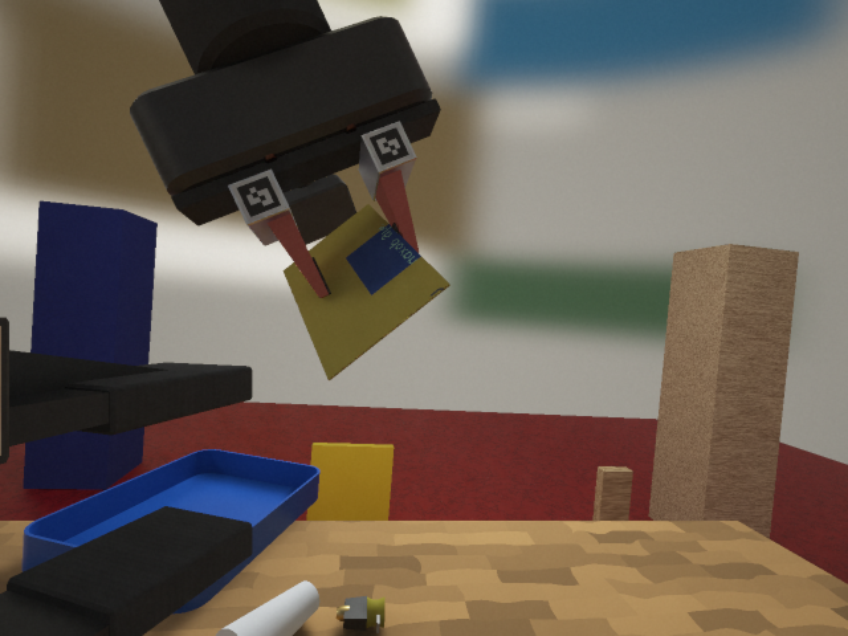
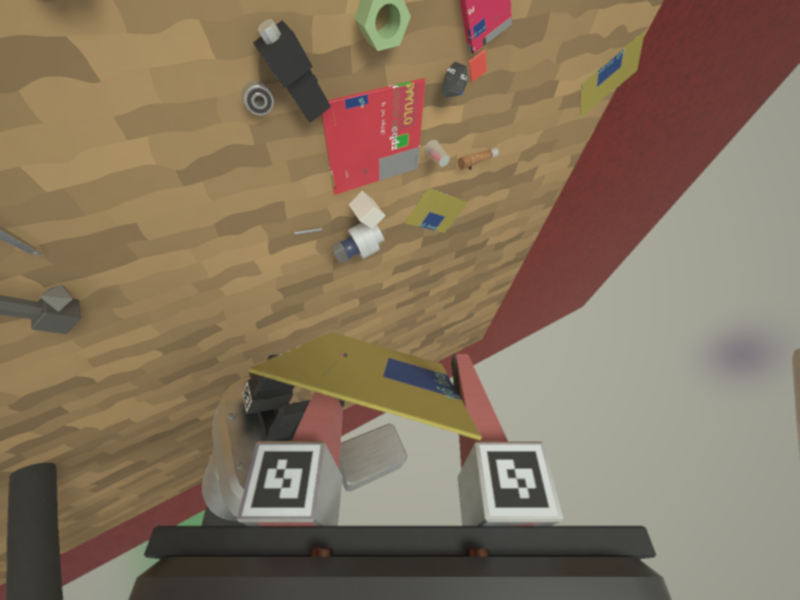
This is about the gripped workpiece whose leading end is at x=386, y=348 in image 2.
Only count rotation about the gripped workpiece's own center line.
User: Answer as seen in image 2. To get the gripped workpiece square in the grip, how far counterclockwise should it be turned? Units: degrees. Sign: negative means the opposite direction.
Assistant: 16
